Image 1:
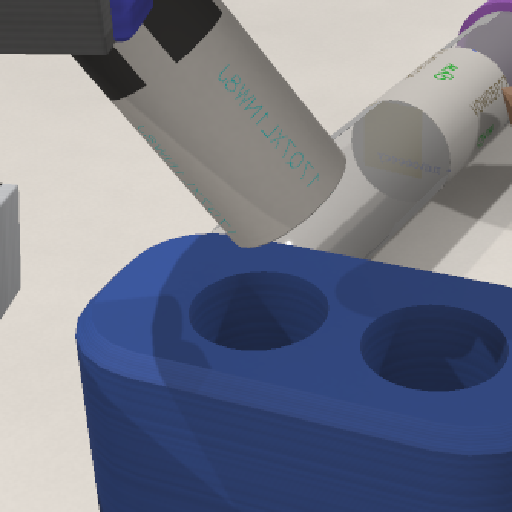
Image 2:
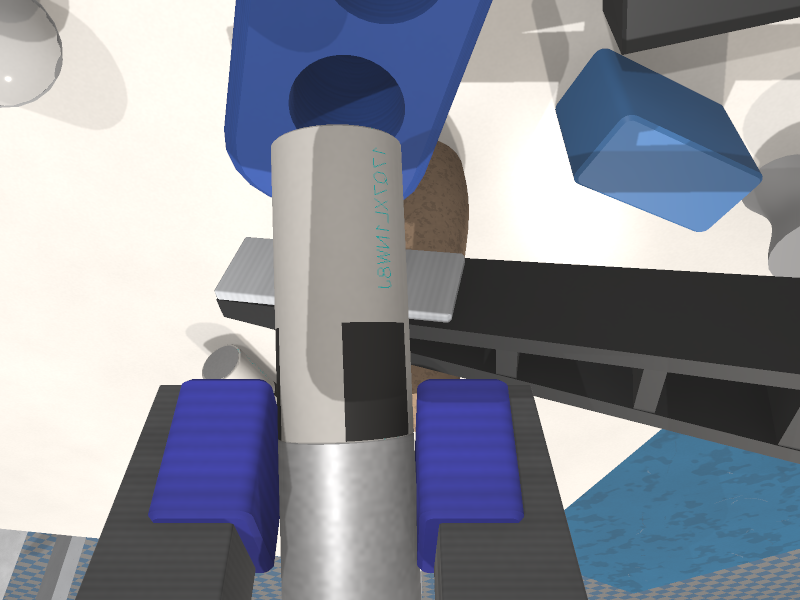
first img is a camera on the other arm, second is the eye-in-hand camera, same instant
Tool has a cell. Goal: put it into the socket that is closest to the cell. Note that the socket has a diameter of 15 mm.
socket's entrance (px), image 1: [258, 309]
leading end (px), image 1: [291, 200]
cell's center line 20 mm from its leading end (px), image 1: [166, 51]
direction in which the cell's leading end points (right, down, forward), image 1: [0.59, 0.72, 0.35]
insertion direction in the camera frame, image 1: [0.03, 0.89, 0.46]
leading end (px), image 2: [336, 146]
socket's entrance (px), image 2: [347, 109]
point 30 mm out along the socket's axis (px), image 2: [330, 282]
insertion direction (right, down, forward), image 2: [0.00, -0.76, 0.65]
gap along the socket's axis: 13 mm
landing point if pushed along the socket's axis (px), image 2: [343, 81]
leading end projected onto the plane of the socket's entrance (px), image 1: [295, 309]
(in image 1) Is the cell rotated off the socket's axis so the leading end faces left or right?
right
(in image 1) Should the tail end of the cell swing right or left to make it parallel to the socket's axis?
right
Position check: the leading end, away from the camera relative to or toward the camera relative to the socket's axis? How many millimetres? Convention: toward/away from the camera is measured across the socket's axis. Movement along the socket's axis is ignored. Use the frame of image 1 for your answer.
0 mm
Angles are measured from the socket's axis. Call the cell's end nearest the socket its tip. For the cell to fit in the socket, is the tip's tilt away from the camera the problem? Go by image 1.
No
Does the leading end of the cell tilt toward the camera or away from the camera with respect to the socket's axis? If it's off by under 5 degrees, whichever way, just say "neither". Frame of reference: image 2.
toward
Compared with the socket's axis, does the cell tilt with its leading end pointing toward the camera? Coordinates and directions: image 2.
yes
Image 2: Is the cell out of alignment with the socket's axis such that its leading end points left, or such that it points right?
left
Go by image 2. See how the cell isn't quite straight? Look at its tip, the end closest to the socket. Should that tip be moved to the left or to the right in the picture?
Right
